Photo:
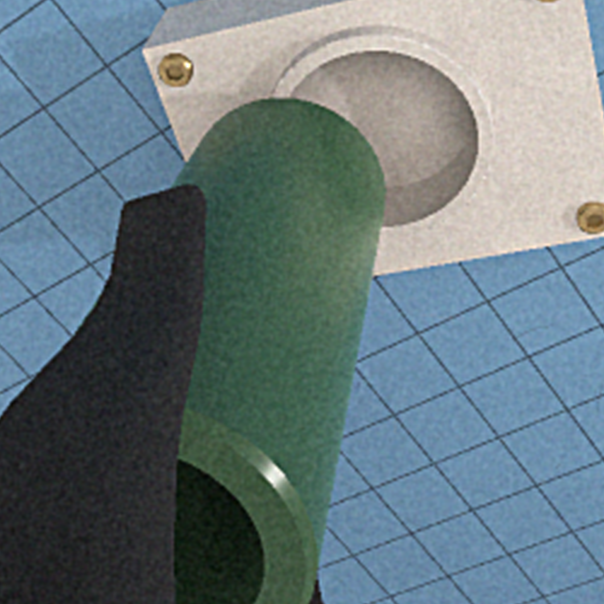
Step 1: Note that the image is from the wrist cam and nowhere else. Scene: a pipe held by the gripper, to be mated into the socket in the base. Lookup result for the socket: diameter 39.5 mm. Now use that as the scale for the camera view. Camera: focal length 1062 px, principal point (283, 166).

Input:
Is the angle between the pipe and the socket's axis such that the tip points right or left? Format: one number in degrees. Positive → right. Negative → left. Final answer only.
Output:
3

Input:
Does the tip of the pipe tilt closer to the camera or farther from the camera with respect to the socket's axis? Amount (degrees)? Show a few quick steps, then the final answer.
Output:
If it were straight, the pipe would be seen about 32° from end-on
It's seen about 26° from end-on
Its back end leans 32 - 26 = 6° closer to the camera, so its tip points farther from the camera
So: farther, 6°

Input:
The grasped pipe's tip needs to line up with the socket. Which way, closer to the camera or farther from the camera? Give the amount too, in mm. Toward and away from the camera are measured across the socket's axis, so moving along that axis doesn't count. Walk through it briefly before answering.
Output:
Tip at (286, 191), socket at (377, 143)
Gap along the axis ≈ 7.0 mm
Pushed straight in, it lands at (290, 174)
Its miss has a component of 45.8 px farther from the camera
Scale that way ≈ 4.36 px/mm
Offset = 45.8 / 4.36 = 10.5 mm
So: closer, 10.5 mm

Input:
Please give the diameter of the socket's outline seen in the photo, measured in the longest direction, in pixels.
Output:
201 px

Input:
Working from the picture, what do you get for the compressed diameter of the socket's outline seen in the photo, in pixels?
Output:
175 px

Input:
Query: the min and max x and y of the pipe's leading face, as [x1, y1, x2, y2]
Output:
[190, 98, 385, 279]

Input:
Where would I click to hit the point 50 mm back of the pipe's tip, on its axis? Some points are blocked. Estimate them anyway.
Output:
(234, 322)

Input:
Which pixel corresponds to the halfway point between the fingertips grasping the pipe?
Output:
(218, 334)

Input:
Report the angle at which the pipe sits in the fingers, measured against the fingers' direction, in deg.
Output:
13°

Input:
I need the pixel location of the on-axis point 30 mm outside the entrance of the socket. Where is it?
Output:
(367, 225)

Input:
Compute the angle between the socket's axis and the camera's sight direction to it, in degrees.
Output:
28°

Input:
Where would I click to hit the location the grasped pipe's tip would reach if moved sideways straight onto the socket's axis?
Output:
(375, 160)
